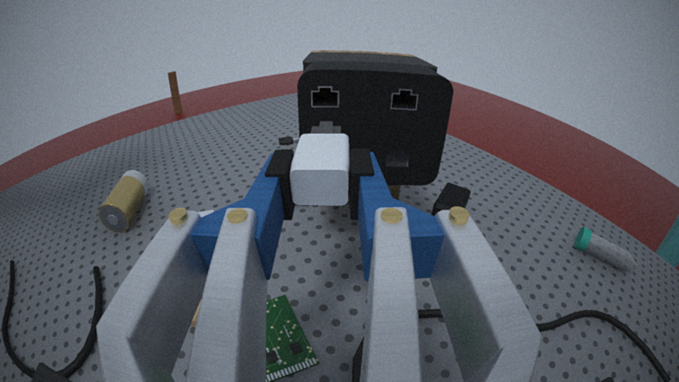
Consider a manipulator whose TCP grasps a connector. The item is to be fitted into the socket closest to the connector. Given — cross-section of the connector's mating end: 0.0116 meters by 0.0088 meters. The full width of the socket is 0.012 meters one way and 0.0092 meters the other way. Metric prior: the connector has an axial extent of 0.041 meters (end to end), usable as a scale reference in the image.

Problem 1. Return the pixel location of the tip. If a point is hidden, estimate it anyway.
[326, 133]

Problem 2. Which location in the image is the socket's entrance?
[325, 99]

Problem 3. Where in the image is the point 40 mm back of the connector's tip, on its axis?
[319, 187]

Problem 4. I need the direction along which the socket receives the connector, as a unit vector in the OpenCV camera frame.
[-0.01, -0.56, 0.83]

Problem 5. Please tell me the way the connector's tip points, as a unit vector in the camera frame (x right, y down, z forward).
[0.01, -0.56, 0.83]

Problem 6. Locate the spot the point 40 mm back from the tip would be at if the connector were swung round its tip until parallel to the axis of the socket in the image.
[322, 187]

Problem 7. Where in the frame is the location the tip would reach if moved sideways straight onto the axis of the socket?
[322, 113]

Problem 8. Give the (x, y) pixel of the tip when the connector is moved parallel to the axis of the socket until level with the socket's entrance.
[328, 115]

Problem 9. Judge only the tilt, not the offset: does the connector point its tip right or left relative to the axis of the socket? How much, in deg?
right, 1.1 degrees

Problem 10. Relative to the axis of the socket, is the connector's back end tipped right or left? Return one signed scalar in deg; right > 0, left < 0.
-1.1

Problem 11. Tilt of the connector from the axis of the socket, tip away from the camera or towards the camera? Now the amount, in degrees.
towards, 0.3 degrees

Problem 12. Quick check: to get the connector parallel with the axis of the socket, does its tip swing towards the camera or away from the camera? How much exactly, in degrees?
away, 0.3 degrees

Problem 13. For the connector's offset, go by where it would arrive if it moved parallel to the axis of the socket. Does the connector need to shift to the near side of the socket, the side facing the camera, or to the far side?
near
